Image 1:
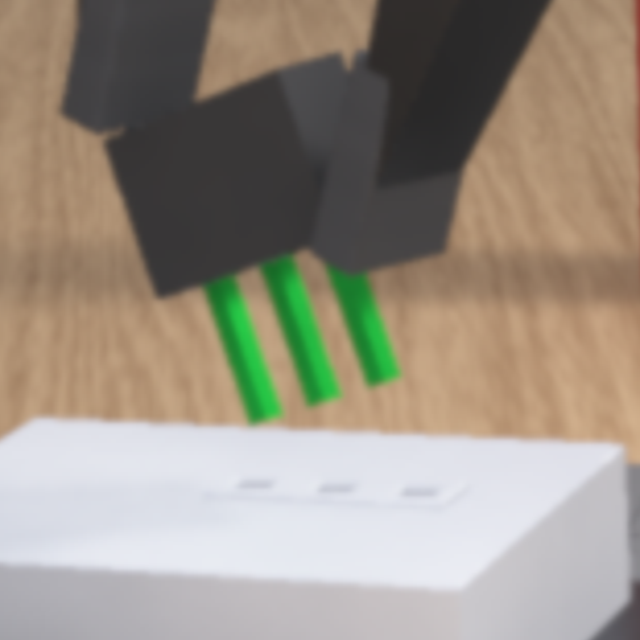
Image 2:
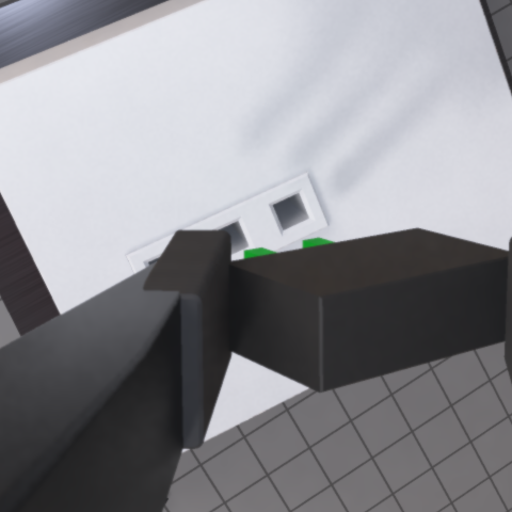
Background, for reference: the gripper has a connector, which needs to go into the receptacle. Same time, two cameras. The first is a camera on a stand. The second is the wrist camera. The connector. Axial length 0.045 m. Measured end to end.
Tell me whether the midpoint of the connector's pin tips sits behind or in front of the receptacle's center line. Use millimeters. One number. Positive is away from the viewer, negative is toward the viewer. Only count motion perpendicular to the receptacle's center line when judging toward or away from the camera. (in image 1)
1
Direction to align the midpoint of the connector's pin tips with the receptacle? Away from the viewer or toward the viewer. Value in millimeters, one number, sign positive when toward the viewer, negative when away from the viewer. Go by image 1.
1
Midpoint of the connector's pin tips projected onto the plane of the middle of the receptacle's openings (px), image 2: [238, 242]
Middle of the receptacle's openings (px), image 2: [231, 240]
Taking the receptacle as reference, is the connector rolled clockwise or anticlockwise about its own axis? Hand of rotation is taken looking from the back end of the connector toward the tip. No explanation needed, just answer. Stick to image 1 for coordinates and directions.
Clockwise
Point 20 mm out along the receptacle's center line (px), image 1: [327, 345]
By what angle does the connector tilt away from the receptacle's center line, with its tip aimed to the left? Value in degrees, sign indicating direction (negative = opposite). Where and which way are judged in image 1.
-16
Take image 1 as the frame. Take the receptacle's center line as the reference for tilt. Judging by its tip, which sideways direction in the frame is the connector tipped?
Right
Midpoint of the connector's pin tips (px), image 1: [325, 402]
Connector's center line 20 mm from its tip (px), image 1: [278, 266]
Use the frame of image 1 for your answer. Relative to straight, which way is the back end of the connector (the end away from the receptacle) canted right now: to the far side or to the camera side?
Far side
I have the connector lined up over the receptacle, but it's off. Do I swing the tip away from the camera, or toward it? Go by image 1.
Away from the camera.
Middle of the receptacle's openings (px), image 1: [334, 485]
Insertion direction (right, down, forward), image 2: [-0.34, -0.17, 0.93]
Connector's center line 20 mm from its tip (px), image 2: [322, 282]
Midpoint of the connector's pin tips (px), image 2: [252, 259]
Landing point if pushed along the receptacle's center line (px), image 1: [329, 483]
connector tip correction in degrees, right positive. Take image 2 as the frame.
21
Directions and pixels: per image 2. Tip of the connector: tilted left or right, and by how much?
Left by 21°
